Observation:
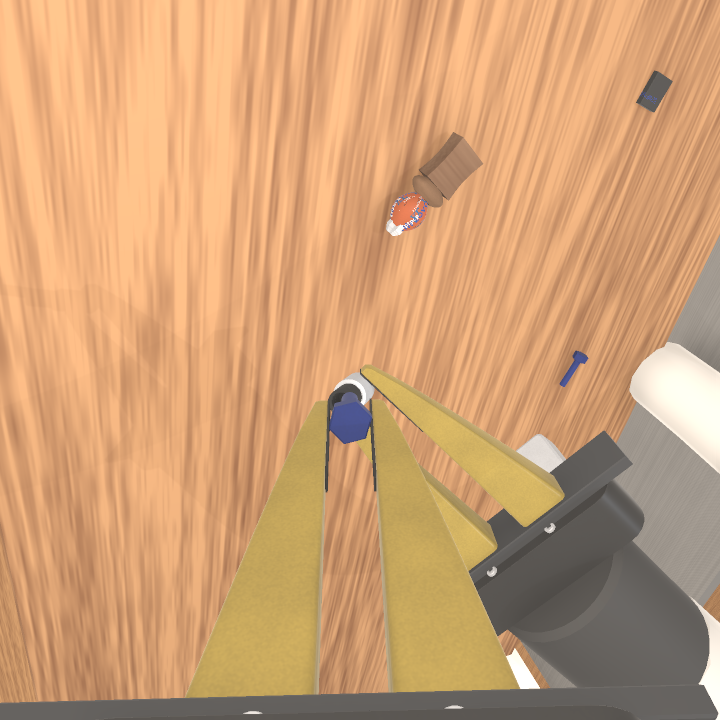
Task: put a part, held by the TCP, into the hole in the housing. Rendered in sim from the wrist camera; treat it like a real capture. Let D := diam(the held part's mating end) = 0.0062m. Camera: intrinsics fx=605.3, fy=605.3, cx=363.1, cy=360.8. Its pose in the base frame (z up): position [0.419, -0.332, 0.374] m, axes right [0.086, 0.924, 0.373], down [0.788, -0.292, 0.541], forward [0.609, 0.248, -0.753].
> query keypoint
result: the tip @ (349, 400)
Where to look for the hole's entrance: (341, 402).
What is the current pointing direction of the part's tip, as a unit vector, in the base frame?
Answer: [0.50, 0.26, -0.83]
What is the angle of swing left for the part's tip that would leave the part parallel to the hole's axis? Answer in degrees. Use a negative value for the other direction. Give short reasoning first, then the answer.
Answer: Tip at (349, 400)
30 mm back along its center line: (350, 418)
If it were straight, that would be at (329, 418)
The difference has a component of 20.5 px right
At about 2.98 px/mm, that's 20.5 / 2.98 = 6.9 mm
Its rear end leans asin(6.9 / 30) = 13° that way, so its tip points left
Answer: -13
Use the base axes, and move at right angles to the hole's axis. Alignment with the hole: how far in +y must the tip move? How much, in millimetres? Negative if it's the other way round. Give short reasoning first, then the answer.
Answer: Move right ≈ -3.9 mm, along [-0.02, 0.85, 0.53]
Move down in the image ≈ 1.6 mm, along [0.87, -0.25, 0.43]
y: -3.9 × 0.85 + 1.6 × -0.25 = -3.7 mm
Answer: -3.7
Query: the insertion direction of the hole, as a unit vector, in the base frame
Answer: [0.50, 0.47, -0.73]
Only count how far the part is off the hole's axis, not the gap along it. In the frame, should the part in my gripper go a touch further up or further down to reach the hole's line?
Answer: down
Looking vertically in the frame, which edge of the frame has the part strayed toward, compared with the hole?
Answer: The top edge
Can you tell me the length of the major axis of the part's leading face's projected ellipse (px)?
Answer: 17
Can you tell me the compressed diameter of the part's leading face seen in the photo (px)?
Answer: 16
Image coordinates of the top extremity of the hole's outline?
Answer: (341, 393)
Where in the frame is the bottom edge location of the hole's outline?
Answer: (341, 412)
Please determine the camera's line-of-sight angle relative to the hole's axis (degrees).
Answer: 18
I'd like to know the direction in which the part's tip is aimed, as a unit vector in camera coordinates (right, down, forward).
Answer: [-0.03, -0.13, 0.99]
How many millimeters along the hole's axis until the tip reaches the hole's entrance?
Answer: 2.4 mm
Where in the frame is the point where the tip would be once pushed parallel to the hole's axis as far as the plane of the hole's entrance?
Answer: (351, 399)
